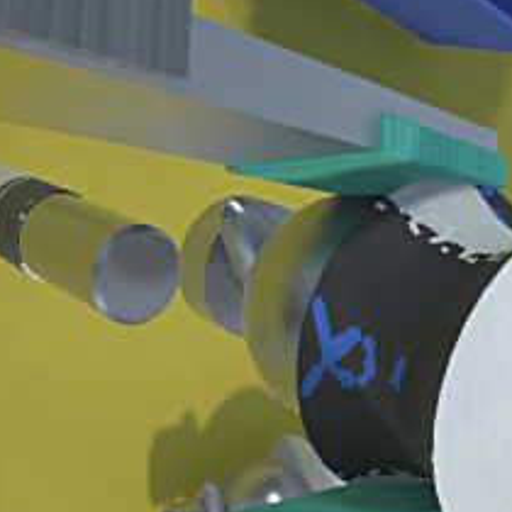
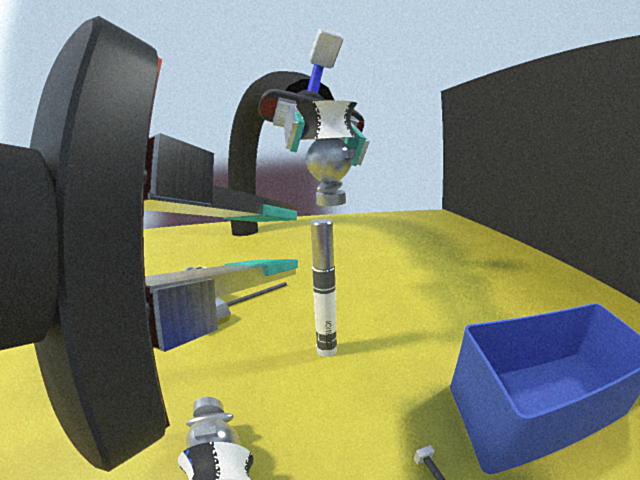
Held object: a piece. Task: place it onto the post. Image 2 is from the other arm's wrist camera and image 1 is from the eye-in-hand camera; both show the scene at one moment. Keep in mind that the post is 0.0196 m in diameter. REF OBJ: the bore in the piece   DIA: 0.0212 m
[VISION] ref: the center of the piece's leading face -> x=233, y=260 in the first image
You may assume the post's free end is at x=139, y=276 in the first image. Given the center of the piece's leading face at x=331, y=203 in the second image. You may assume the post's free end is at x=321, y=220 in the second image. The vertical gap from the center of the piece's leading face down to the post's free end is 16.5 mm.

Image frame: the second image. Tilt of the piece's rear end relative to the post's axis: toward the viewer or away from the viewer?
toward
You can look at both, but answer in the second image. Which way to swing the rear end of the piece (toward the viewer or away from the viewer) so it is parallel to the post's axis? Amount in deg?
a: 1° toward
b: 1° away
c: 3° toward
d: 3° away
d
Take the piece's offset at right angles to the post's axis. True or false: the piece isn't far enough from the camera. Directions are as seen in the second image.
True
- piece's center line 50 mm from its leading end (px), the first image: x=416, y=334
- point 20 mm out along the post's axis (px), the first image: x=189, y=299
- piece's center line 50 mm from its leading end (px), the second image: x=328, y=141
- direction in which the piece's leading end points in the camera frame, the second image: [0.06, 0.94, 0.33]
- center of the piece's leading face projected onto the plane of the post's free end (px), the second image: x=332, y=222
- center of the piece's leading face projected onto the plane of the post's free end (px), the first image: x=190, y=243
